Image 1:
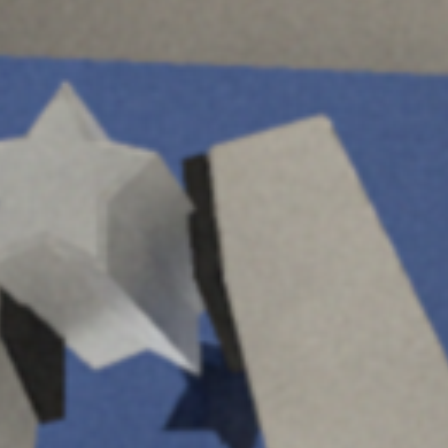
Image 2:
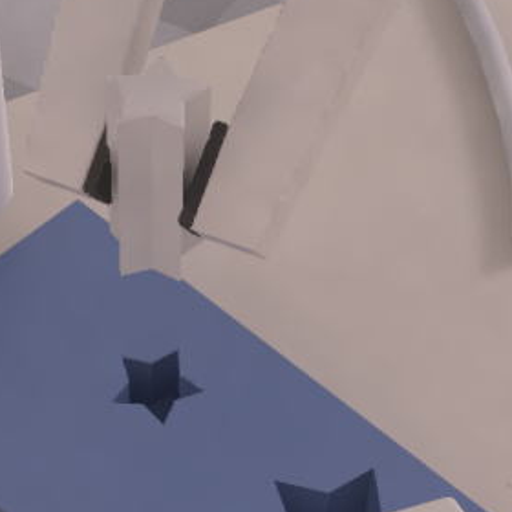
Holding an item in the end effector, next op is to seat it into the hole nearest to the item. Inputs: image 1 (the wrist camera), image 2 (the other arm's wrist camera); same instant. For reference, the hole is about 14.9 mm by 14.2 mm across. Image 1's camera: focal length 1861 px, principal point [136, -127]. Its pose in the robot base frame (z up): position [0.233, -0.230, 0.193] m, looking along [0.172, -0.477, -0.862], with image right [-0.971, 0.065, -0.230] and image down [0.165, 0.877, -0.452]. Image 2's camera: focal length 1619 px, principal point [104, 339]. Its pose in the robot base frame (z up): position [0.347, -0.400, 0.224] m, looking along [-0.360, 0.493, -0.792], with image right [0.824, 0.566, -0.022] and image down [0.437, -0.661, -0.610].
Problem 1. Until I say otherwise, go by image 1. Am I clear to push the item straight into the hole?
Not yet. Twist the item 20 degrees clockwise, as seen from its upper end. Then push it straight in.
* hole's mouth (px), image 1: [230, 387]
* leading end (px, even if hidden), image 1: [155, 300]
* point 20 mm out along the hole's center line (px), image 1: [187, 339]
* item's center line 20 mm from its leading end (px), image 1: [94, 229]
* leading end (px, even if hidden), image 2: [155, 249]
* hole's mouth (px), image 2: [155, 383]
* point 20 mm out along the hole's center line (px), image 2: [155, 305]
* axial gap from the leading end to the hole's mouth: 33.0 mm
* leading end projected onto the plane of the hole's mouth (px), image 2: [154, 384]
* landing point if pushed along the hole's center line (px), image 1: [230, 386]
